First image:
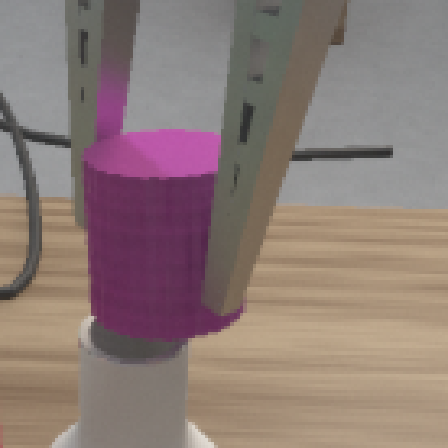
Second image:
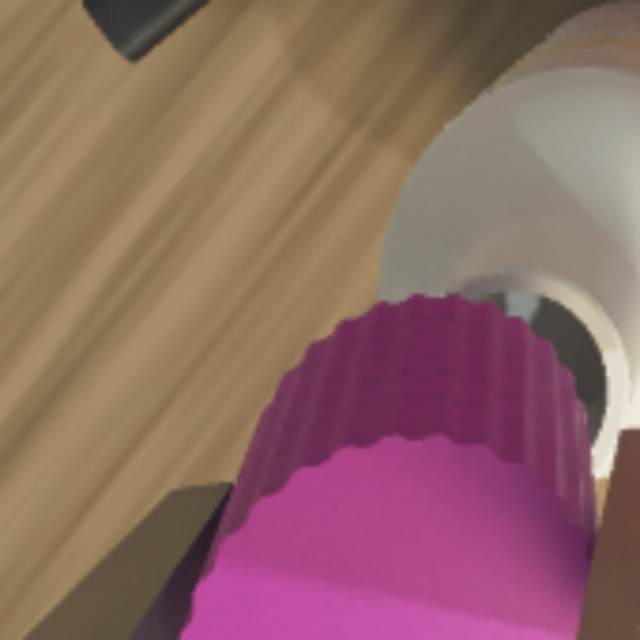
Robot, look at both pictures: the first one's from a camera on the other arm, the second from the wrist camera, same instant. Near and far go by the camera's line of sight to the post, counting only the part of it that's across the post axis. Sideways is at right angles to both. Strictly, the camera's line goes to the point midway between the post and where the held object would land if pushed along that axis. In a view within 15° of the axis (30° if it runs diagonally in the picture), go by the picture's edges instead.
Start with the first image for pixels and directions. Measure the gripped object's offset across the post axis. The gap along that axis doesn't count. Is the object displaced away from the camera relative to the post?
No

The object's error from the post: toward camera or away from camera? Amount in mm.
Toward camera, 3 mm.

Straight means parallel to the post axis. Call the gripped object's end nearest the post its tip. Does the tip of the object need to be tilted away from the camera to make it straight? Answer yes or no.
yes

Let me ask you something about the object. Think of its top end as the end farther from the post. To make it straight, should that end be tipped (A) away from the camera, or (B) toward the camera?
B

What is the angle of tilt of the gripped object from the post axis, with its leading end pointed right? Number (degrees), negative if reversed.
2

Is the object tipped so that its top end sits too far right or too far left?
left

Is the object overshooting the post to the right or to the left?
right

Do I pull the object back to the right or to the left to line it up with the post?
left
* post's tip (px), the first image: (134,331)
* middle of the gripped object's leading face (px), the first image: (167,305)
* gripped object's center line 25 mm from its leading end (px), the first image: (163,157)
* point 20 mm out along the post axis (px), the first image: (134,228)
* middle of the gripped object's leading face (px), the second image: (420,470)
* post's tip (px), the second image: (510,394)
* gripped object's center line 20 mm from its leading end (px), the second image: (402,607)
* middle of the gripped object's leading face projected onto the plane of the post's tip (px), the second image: (440,435)
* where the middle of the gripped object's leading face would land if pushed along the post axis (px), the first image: (166,341)
